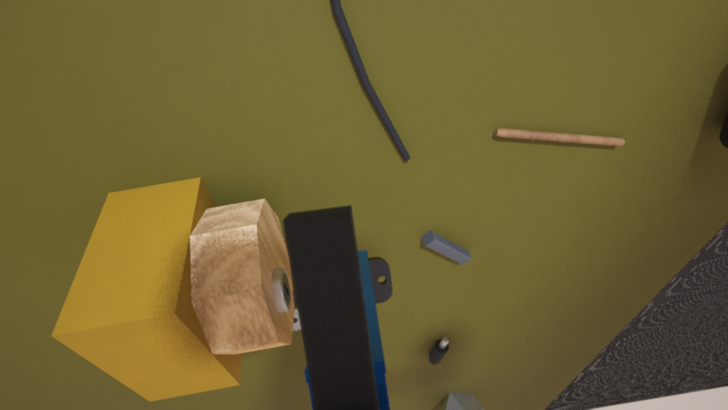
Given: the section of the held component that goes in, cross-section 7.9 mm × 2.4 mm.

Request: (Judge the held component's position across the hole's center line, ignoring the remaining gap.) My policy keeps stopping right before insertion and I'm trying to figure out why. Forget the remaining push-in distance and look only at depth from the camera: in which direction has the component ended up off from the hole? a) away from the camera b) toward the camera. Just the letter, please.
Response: a

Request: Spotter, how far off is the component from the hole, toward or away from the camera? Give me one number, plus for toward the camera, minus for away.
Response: -6.1 mm

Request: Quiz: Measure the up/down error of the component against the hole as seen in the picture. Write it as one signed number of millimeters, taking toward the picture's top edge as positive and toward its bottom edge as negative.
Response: -3.0 mm

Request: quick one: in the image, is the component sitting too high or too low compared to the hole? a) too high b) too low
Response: b

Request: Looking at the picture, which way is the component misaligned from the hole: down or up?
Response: Down
